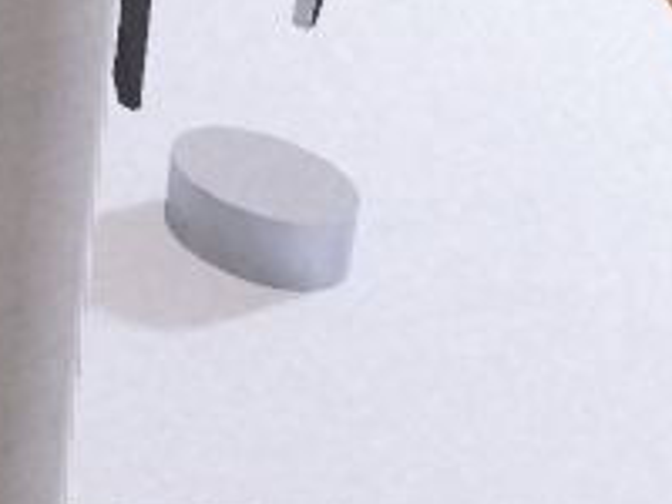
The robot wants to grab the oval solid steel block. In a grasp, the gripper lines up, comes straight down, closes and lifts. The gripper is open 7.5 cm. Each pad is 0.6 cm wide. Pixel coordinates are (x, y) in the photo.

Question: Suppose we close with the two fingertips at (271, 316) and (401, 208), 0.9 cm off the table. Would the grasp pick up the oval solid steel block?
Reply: No
